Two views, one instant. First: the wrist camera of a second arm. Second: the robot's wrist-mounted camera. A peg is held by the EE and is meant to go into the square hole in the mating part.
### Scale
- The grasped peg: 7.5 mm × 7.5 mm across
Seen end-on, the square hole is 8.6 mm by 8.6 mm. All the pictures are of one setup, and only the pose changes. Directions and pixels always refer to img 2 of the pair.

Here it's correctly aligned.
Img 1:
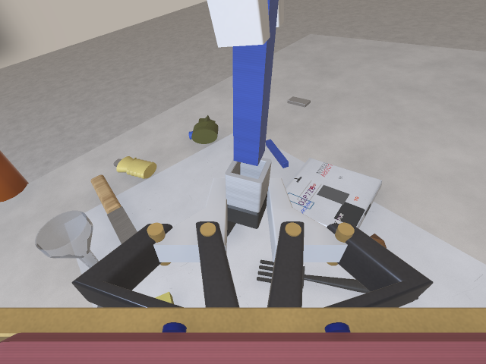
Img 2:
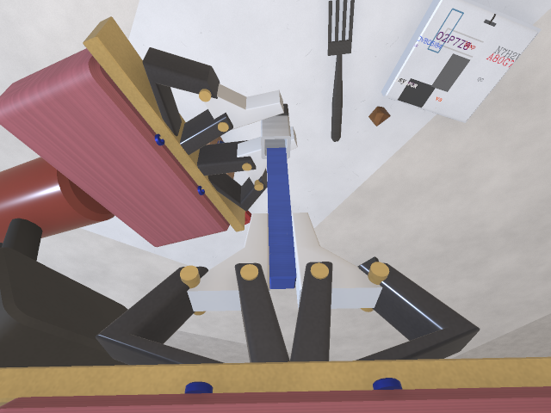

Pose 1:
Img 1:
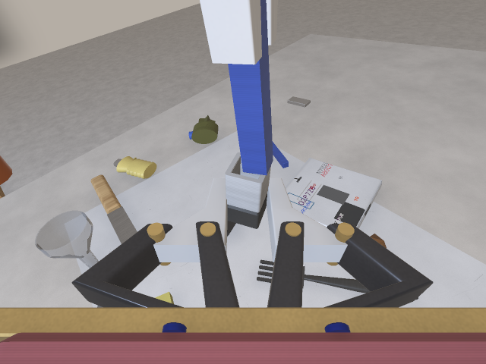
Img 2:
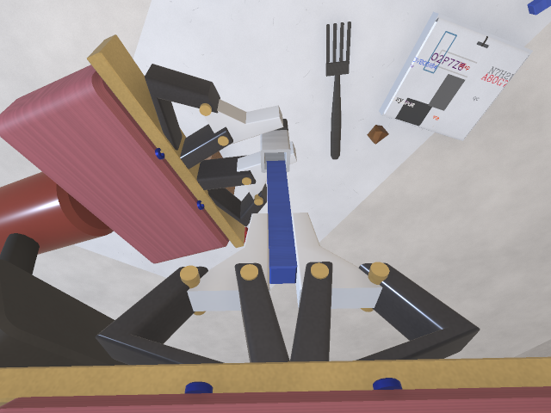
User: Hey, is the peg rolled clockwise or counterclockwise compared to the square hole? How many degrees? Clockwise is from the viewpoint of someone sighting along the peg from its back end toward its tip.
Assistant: 0°
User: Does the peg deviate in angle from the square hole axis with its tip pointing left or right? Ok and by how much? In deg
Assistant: 0°
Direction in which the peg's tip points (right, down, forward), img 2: [-0.02, -0.63, 0.78]

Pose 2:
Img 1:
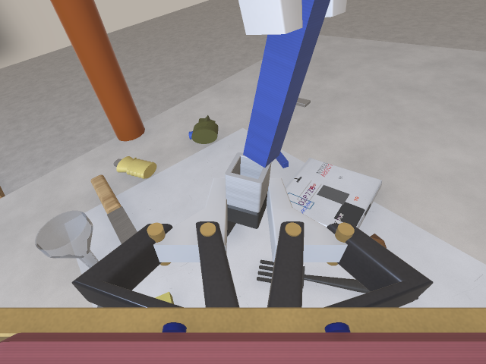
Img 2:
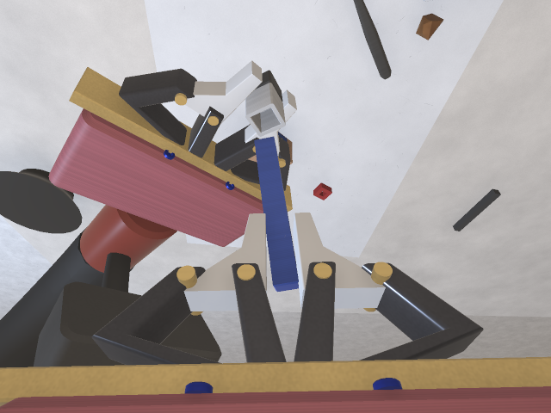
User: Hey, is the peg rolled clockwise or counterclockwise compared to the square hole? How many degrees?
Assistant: Clockwise, 18°
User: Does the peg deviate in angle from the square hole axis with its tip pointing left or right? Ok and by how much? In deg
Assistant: Left, 4°
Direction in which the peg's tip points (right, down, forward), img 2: [-0.12, -0.86, 0.49]

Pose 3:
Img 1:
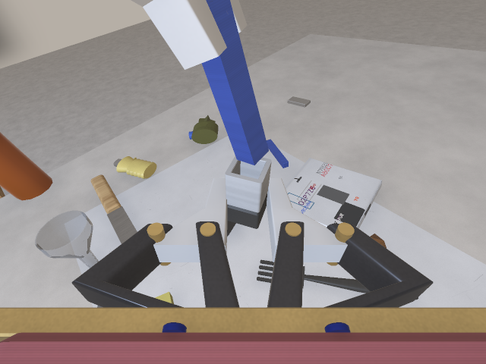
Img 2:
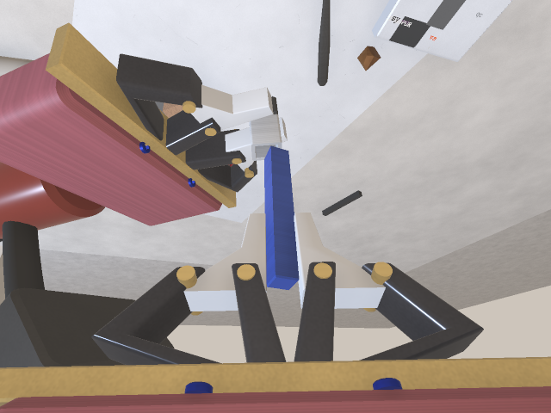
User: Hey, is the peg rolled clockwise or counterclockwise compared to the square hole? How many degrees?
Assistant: Clockwise, 21°
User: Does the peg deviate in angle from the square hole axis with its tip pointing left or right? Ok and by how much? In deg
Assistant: Right, 3°
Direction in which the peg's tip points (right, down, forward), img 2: [-0.02, -0.77, 0.64]
